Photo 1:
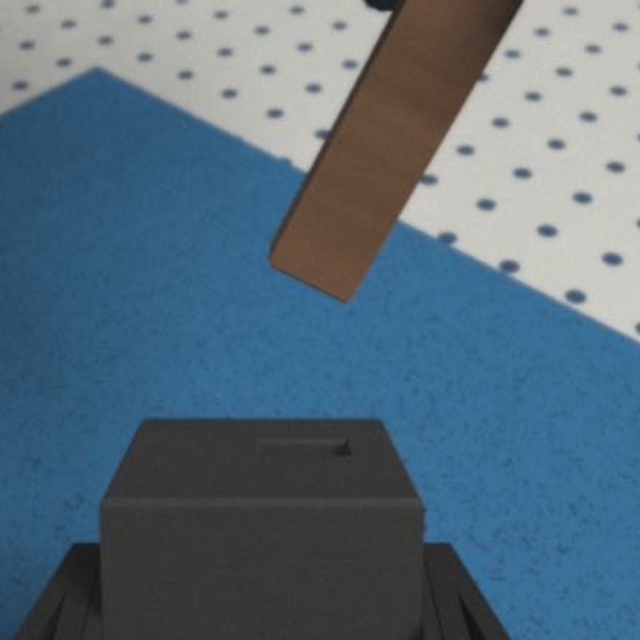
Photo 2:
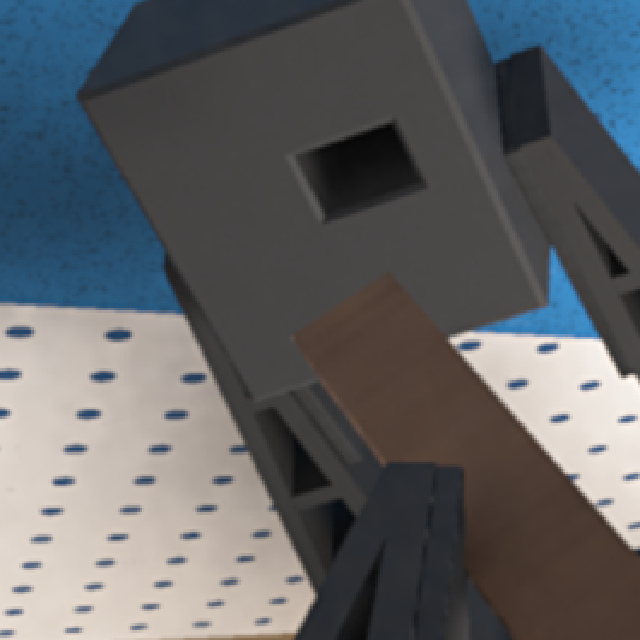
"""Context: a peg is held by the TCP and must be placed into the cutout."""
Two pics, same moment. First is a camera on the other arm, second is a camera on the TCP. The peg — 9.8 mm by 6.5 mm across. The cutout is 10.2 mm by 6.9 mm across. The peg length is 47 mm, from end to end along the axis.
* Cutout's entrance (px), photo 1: (302, 447)
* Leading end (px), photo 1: (307, 275)
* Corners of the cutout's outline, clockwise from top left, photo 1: (260, 440), (343, 440), (347, 454), (260, 454)
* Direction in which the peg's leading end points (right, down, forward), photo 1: [-0.45, 0.78, 0.44]
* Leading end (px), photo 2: (354, 327)
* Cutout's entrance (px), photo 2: (357, 171)
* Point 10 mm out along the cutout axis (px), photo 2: (344, 220)
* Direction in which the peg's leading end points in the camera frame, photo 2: [-0.52, -0.50, 0.69]
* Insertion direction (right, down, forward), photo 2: [-0.02, -0.52, 0.85]
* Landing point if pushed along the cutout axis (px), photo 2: (379, 214)
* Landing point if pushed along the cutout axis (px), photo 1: (305, 458)
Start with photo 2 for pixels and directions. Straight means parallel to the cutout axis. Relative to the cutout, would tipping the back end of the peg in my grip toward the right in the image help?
No
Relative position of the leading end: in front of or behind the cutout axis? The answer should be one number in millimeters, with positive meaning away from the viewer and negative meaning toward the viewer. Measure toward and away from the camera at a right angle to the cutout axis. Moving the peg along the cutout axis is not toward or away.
+3.9
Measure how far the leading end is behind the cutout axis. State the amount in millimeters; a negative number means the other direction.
+3.9
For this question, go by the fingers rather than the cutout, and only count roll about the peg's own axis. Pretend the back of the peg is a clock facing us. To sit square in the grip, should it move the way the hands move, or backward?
It should move the way the hands move, 21°.
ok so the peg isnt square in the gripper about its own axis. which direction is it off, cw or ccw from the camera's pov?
ccw
